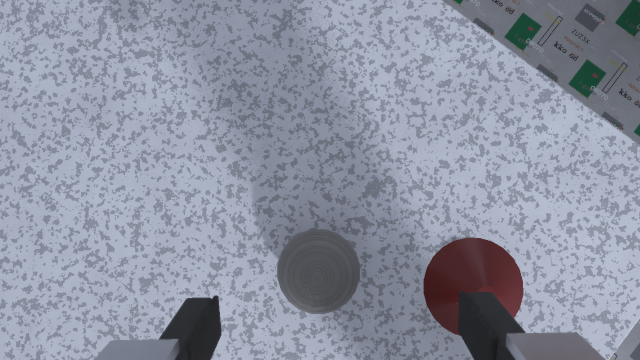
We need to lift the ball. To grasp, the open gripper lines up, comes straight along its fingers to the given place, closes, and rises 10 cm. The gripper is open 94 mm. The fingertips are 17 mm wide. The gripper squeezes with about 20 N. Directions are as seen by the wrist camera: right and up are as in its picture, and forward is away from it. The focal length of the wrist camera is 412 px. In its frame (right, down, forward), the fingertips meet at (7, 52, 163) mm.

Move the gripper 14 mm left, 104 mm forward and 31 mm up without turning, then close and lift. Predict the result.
The fingers miss it, and close on air.

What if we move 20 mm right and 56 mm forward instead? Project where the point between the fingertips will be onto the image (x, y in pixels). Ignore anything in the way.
(372, 278)

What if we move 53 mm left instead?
(204, 312)

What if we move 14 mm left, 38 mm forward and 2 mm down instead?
(306, 291)

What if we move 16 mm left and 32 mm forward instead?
(302, 291)

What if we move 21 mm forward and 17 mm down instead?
(336, 335)

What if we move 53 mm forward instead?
(334, 280)
